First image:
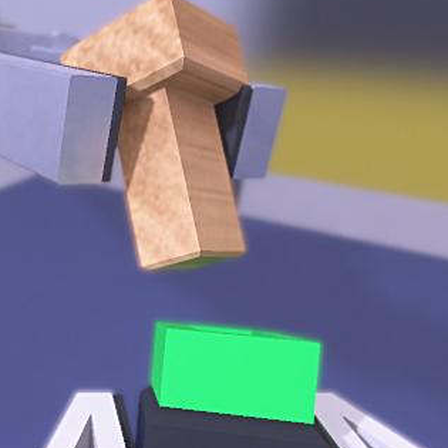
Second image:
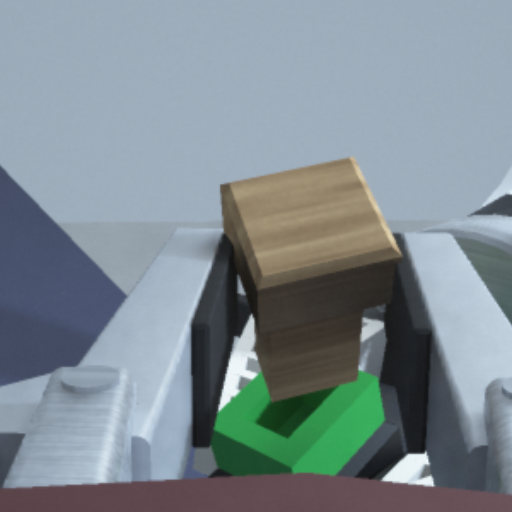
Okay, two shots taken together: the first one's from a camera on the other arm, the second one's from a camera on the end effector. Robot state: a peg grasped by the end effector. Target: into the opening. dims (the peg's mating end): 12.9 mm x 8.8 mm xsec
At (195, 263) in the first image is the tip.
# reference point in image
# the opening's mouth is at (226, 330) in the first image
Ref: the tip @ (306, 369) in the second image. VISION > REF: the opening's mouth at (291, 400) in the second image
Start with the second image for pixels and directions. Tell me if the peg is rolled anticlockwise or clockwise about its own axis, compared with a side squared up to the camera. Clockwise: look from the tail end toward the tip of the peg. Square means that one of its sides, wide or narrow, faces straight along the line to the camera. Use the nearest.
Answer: anticlockwise

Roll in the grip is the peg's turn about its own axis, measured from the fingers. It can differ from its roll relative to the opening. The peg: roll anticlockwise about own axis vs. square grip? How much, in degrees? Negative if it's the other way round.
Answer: 18

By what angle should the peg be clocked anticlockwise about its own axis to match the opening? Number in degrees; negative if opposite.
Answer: 36

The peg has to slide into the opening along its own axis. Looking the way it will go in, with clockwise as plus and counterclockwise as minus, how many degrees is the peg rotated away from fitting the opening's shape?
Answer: +36°

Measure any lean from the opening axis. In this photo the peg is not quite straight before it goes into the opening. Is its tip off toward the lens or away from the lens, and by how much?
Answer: Away from the lens, 15°

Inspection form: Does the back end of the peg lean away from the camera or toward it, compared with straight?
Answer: The back end leans 15° toward the camera.

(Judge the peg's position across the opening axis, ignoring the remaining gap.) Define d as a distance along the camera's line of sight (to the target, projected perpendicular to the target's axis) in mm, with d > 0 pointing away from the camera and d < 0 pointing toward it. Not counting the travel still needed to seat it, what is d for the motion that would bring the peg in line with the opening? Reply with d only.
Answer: 3.6

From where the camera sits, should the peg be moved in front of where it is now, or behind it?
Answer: behind

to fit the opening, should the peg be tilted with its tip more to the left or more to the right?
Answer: right
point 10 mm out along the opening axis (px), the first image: (233, 256)
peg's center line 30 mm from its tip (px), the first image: (151, 57)
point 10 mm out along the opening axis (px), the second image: (280, 351)
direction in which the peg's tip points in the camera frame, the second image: [0.01, 0.67, 0.74]
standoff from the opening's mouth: 8.7 mm
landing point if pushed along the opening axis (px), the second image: (315, 412)
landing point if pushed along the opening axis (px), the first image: (189, 326)

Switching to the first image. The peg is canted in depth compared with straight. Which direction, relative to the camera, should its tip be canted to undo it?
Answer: Away from the camera
